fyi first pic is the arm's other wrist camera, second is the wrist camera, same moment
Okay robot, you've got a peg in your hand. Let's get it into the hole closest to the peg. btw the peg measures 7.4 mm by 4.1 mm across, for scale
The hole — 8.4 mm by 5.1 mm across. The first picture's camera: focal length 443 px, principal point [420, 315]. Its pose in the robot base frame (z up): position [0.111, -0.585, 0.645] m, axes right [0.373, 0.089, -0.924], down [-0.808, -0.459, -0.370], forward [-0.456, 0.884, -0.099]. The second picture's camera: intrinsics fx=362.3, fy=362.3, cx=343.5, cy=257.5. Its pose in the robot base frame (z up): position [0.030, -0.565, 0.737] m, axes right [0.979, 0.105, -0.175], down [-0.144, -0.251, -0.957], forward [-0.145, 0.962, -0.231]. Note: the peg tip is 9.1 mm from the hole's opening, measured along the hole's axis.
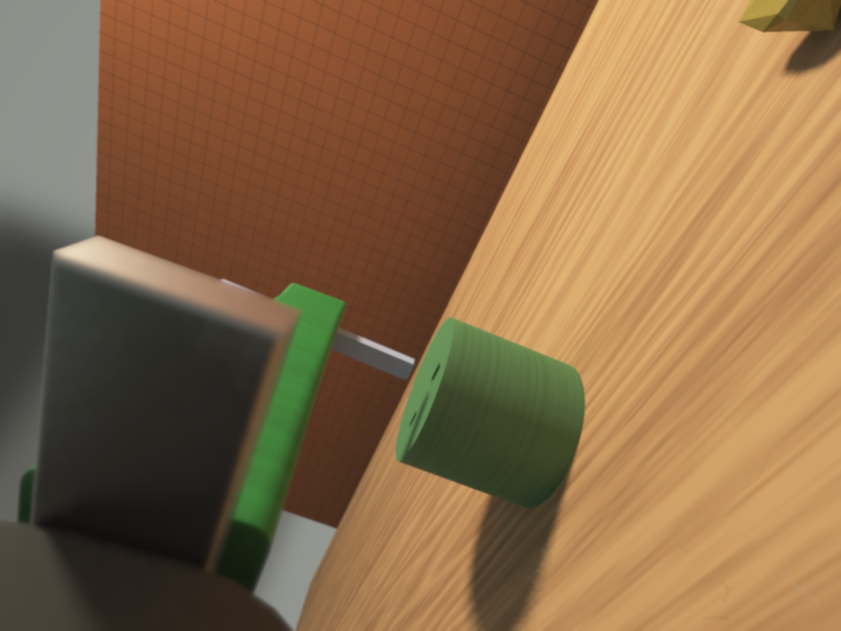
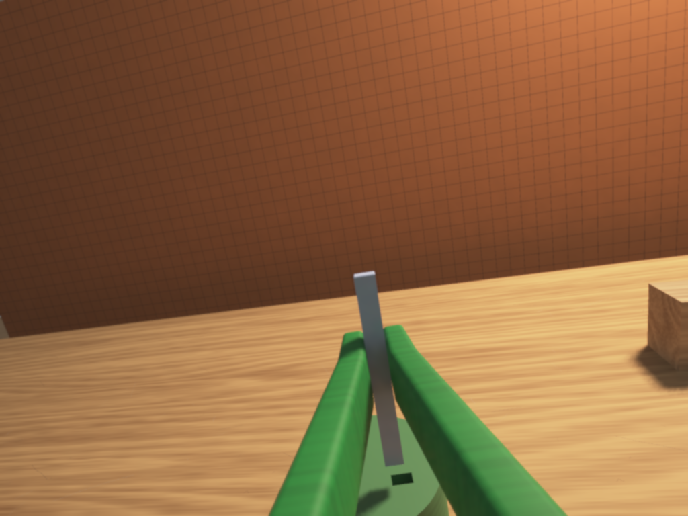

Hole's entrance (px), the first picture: [435, 373]
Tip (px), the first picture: [410, 369]
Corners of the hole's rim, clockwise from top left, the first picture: [439, 361], [439, 368], [430, 386], [431, 379]
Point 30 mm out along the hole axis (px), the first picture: [360, 344]
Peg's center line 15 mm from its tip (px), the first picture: [373, 354]
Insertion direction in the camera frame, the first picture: [0.92, 0.37, 0.10]
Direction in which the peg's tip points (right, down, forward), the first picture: [0.92, 0.39, 0.07]
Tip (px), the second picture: [394, 462]
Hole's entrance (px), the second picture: [402, 479]
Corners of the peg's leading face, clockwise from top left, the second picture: [384, 459], [402, 457], [404, 464], [385, 467]
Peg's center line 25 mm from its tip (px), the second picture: [385, 405]
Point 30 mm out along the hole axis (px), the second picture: [391, 414]
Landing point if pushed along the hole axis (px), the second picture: [397, 481]
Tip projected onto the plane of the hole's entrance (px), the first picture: [433, 378]
